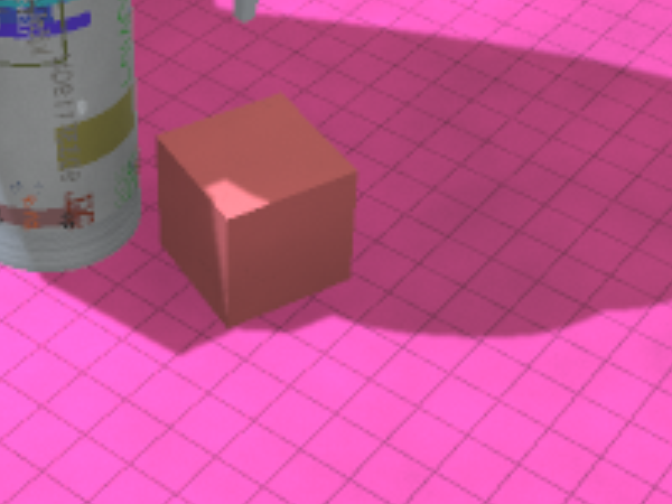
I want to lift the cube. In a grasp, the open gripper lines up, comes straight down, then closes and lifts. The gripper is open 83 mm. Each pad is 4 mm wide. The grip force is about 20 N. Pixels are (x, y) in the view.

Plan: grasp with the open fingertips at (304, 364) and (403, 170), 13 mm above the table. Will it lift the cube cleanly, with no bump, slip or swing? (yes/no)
no
